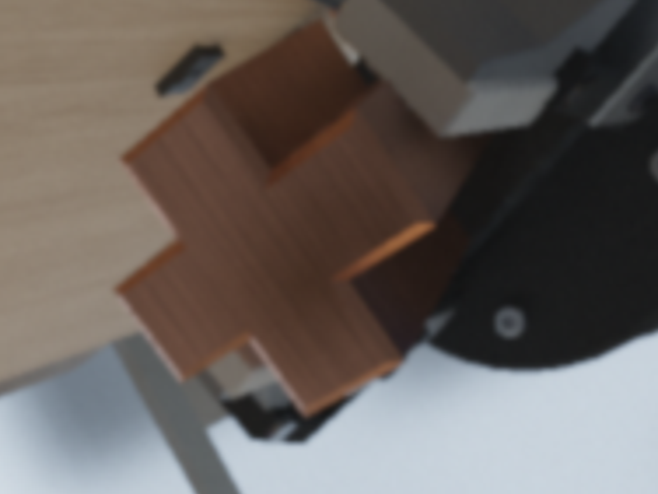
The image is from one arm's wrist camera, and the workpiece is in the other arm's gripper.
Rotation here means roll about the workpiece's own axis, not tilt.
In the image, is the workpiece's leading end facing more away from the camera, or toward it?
toward
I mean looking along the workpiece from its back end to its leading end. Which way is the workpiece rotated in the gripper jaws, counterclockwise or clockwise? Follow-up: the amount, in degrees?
18° counterclockwise
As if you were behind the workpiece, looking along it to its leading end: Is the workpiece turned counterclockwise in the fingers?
yes
